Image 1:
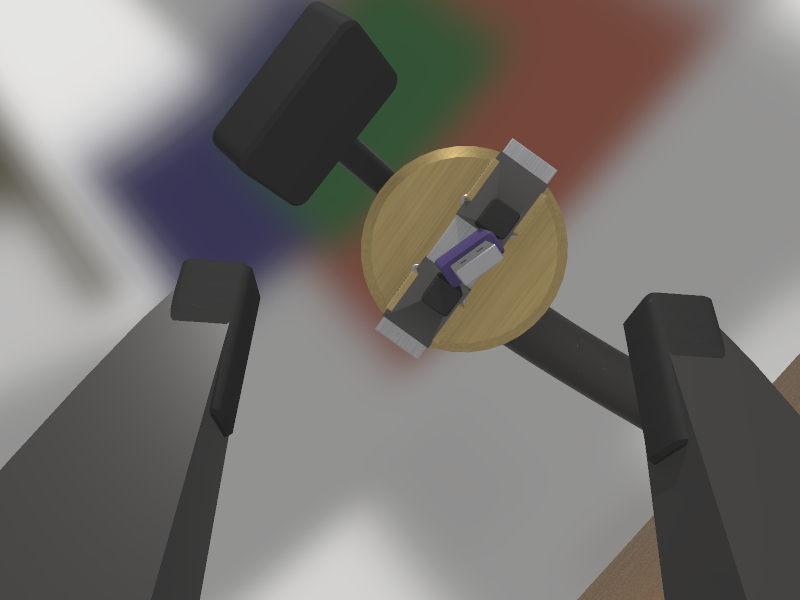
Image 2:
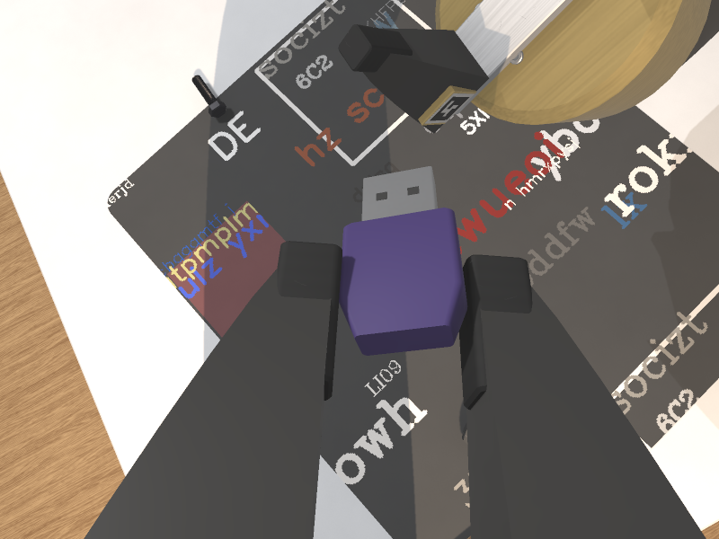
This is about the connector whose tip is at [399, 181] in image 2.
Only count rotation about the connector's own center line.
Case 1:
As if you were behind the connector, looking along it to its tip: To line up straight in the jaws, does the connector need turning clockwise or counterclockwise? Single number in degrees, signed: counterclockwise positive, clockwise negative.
-19
